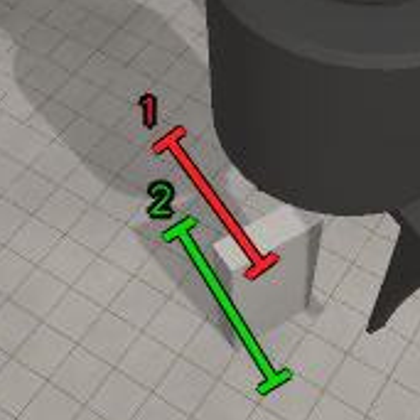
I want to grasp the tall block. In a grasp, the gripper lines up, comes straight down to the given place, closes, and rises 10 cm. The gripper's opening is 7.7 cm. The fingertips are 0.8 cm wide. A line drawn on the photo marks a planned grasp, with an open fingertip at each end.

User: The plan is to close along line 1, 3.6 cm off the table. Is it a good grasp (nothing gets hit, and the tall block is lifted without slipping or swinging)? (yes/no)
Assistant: no
